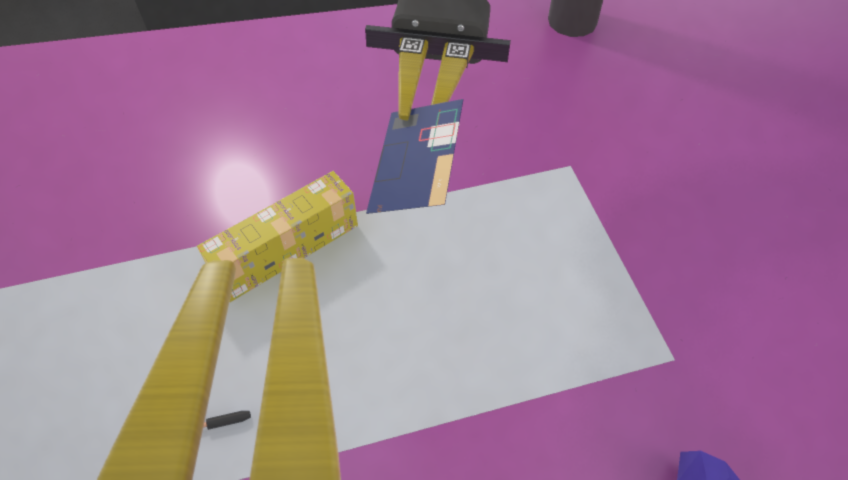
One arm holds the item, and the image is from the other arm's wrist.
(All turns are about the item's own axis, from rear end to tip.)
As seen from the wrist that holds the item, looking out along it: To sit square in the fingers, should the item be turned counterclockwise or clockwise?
counterclockwise
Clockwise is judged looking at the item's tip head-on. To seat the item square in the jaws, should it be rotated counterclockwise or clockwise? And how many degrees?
23° clockwise
